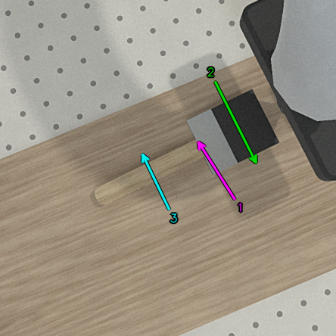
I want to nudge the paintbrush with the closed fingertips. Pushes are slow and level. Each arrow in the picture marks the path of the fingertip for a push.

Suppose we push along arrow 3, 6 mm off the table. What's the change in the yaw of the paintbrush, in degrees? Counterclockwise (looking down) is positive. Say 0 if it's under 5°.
-20

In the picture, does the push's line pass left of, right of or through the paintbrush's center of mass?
Left of it

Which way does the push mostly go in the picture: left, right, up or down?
up

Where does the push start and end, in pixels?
From (168, 209) to (142, 155)
